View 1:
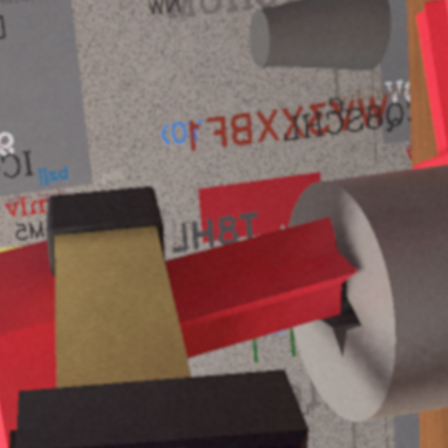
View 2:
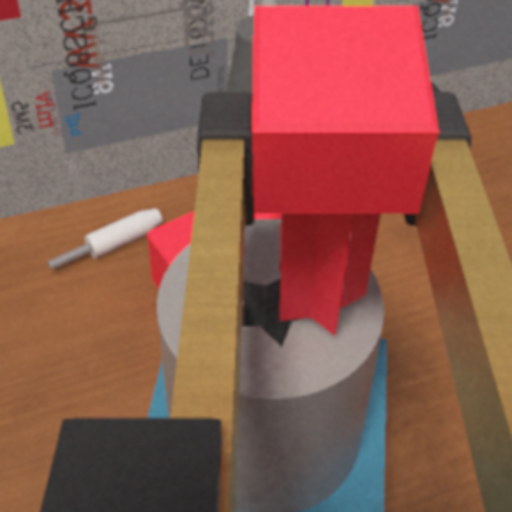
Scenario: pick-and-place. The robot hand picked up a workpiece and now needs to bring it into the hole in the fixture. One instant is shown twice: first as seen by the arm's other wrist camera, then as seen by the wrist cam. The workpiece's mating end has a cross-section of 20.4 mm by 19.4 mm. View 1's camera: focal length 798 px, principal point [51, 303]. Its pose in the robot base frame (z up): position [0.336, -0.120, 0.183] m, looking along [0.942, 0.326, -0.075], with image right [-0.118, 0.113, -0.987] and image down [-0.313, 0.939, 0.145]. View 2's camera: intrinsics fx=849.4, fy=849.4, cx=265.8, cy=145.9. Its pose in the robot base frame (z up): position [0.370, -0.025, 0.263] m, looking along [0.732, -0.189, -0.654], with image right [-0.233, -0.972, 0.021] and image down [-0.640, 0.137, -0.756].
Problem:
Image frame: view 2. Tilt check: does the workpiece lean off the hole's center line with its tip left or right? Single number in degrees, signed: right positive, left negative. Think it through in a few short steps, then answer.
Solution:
Tip at [318, 296]
50 mm back along its center line: [331, 159]
If it were straight, that would be at [334, 124]
The difference has a component of 1.7 px left
At about 5.49 px/mm, that's 1.7 / 5.49 = 0.3 mm
Its back end leans asin(0.3 / 50) = 0° that way
=> 0

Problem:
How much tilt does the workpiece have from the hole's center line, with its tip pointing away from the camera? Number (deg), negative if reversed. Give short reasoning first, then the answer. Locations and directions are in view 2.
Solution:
If it were straight, the workpiece would be seen about 39° from end-on
It's seen about 29° from end-on
Its back end leans 39 - 29 = 10° towards the camera, so its tip points away from the camera
=> 10

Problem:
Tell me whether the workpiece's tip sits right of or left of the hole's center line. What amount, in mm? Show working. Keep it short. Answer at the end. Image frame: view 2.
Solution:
Tip at [318, 296], hole at [271, 306]
Gap along the axis ≈ 2.7 mm
Pushed straight in, it lands at [317, 303]
Its miss has a component of 45.2 px right
Scale that way ≈ 4.42 px/mm
Offset = 45.2 / 4.42 = 10.2 mm
=> 10.2 mm right

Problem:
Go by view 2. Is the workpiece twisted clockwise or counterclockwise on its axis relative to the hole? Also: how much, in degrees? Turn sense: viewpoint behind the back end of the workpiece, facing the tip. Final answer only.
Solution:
7° counterclockwise

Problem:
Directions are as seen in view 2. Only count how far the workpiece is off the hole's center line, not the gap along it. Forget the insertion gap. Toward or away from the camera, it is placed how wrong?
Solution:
Too far away from the camera

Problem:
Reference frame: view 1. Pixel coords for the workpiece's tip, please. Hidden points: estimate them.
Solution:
[327, 262]

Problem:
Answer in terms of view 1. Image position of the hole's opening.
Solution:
[336, 305]

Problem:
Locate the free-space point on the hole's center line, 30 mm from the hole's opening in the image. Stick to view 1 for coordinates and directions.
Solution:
[198, 326]

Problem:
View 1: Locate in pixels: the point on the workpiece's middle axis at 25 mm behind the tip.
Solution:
[217, 293]

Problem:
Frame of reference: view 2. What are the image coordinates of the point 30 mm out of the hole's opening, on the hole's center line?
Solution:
[275, 213]

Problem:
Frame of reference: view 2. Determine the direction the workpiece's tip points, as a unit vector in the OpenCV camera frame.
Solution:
[0.00, 0.63, 0.78]

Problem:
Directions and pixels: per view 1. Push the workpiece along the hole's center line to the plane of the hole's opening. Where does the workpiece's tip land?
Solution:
[339, 260]

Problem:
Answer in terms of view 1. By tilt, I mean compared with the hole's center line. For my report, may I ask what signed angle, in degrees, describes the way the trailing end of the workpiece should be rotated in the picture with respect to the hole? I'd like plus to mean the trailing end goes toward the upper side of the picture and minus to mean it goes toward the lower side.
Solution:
+7°

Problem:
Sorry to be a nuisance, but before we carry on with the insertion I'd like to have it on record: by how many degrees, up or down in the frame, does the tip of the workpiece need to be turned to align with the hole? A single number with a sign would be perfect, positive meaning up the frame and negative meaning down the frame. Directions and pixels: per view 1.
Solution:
-7°

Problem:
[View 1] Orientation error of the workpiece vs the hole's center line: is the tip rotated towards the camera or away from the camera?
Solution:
Away

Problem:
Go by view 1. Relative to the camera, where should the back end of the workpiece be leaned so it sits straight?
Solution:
Away from the camera
